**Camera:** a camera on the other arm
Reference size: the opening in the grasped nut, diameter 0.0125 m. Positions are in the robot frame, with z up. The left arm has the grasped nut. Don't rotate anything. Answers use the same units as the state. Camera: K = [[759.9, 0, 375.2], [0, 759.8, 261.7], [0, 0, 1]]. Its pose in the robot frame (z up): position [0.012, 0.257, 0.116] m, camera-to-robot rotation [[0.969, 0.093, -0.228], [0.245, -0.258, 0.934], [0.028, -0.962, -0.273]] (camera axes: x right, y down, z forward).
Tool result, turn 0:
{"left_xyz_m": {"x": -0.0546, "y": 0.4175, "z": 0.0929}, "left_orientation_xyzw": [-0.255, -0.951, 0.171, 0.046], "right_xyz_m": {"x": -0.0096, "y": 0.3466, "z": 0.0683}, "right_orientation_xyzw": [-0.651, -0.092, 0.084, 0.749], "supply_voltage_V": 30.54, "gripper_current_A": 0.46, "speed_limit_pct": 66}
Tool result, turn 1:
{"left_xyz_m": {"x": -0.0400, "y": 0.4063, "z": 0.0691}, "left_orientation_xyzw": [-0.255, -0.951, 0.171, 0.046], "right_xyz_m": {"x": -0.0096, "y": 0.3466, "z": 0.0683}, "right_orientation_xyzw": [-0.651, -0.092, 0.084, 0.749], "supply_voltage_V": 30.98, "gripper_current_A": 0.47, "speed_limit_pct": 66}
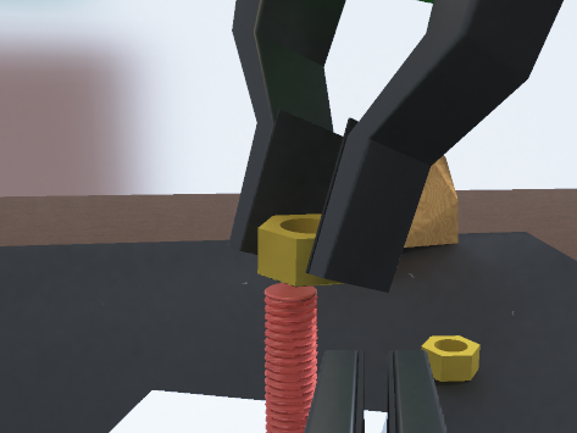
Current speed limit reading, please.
66%

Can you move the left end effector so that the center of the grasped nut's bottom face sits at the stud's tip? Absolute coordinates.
{"x": -0.0440, "y": 0.4063, "z": 0.0645}
